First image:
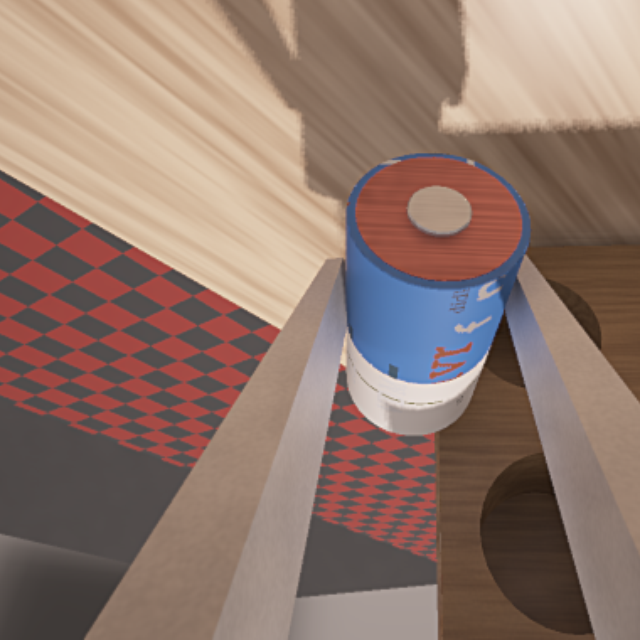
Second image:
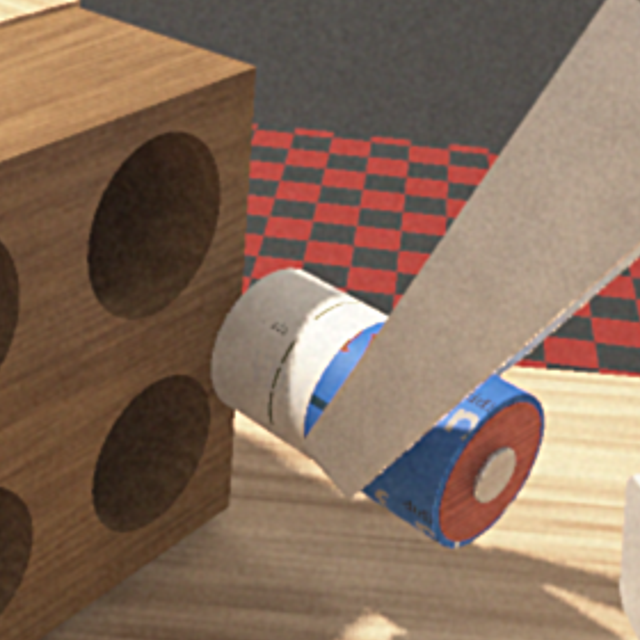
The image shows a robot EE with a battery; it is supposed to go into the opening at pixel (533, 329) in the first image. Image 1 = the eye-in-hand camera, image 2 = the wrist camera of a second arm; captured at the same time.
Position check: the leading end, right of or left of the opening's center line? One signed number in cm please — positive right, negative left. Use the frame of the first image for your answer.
-3.1
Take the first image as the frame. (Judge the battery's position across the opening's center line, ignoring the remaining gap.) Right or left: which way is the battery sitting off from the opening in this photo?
left
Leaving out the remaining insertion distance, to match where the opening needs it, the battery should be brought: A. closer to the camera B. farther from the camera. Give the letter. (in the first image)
B
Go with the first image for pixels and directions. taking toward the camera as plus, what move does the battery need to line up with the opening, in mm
-18 mm
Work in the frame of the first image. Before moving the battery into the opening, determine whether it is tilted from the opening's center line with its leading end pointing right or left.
left
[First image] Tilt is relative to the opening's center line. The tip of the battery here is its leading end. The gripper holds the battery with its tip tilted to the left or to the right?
The tip is tilted to the left.
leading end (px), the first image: (410, 373)
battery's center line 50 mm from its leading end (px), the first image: (432, 251)
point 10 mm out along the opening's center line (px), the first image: (538, 308)
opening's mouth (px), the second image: (153, 454)
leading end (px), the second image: (266, 339)
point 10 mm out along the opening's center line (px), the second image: (189, 474)
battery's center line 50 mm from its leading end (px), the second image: (446, 446)
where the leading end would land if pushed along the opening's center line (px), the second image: (259, 336)
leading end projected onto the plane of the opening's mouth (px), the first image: (410, 377)
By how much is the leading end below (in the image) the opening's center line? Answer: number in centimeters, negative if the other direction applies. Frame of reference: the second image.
-3.2
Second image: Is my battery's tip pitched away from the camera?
Yes.
